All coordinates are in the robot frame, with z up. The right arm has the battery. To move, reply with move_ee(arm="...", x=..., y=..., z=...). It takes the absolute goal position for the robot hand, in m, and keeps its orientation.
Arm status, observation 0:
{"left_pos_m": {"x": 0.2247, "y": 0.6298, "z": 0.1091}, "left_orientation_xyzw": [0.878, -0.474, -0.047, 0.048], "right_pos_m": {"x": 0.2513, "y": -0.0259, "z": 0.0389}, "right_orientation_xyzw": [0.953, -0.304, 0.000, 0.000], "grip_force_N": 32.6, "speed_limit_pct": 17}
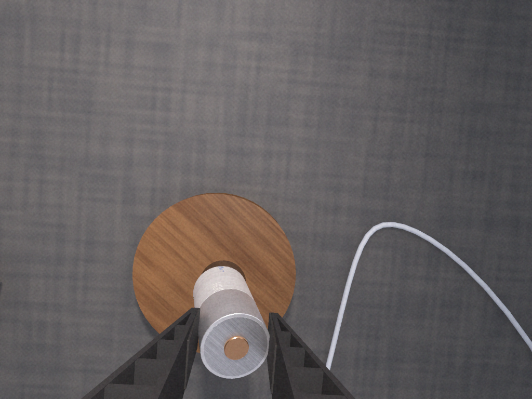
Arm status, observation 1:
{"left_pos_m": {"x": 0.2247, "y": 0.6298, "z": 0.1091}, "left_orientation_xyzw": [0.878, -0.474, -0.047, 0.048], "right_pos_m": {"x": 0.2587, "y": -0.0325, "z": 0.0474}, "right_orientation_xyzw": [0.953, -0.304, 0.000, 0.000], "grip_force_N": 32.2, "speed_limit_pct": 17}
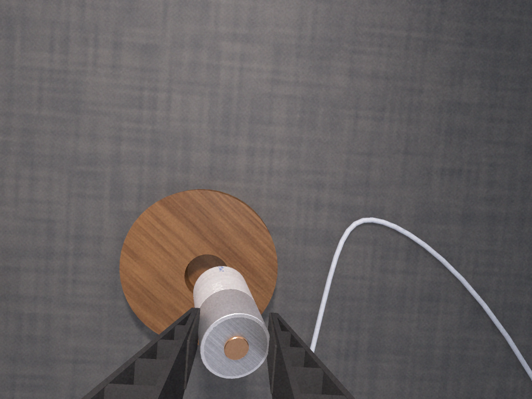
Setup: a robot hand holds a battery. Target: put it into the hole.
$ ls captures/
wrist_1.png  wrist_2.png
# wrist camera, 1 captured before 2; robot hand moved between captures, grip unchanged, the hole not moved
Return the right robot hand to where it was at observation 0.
move_ee(arm="right", x=0.2513, y=-0.0259, z=0.0389)
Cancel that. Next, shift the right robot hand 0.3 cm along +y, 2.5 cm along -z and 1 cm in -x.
move_ee(arm="right", x=0.2487, y=-0.0295, z=0.0224)
